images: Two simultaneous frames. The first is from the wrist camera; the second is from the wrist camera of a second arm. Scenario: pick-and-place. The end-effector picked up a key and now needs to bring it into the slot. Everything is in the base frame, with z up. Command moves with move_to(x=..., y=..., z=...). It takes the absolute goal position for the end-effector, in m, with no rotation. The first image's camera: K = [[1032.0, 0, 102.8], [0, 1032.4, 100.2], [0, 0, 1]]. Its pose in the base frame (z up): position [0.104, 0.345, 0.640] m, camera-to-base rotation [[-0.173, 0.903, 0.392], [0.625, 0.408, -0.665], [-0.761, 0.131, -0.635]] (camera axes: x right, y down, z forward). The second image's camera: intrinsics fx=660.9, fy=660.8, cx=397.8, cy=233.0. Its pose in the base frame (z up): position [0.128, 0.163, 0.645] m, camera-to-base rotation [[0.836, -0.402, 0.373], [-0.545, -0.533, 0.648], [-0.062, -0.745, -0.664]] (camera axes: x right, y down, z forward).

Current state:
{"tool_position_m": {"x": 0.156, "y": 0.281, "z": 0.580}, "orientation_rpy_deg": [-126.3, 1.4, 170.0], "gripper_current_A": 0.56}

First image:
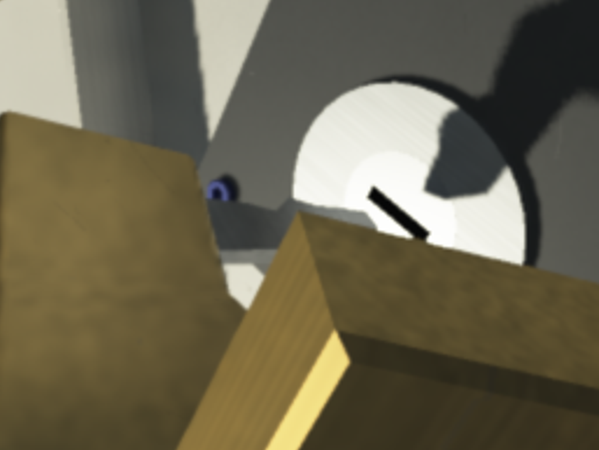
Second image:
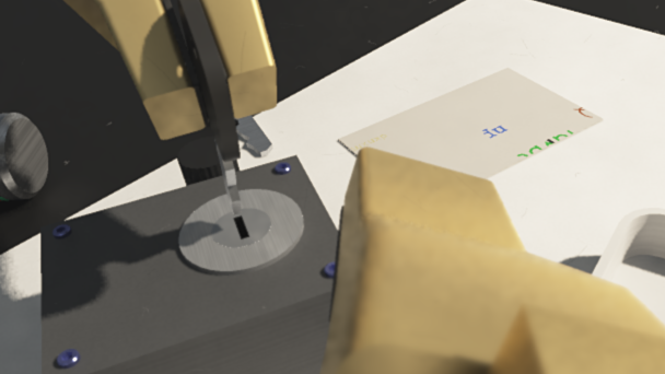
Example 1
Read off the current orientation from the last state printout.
[-126.3, 1.4, 170.0]

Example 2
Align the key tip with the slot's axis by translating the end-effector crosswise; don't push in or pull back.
move_to(x=0.156, y=0.281, z=0.580)

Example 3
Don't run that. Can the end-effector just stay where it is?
move_to(x=0.156, y=0.281, z=0.580)
